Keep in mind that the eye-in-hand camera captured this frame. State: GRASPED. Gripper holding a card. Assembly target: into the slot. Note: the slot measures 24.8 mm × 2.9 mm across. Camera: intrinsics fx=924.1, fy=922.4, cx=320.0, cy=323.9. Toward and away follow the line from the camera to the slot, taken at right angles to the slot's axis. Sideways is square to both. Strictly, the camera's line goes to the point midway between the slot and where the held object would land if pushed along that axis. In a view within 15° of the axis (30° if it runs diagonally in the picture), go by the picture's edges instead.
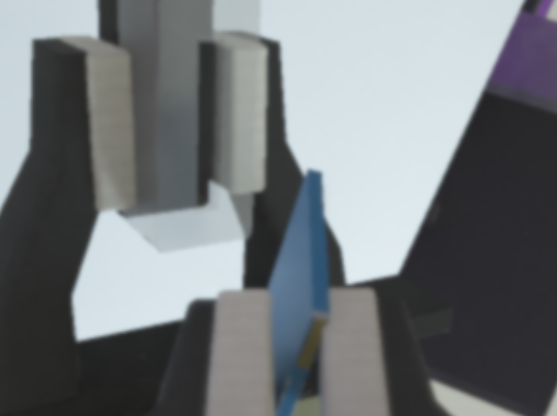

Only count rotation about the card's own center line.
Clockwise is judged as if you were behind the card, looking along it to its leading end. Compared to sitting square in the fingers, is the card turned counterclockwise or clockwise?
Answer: clockwise

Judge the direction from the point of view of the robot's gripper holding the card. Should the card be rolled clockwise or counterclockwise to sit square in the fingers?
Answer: counterclockwise

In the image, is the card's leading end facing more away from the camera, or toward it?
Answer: away

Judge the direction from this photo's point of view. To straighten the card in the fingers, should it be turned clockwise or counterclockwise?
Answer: counterclockwise
